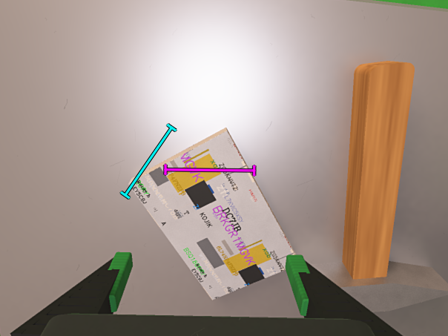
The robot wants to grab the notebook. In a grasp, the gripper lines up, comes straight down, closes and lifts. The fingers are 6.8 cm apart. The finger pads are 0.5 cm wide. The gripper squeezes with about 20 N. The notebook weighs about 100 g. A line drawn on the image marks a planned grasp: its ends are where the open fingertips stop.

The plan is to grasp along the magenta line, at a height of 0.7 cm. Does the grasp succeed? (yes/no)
no
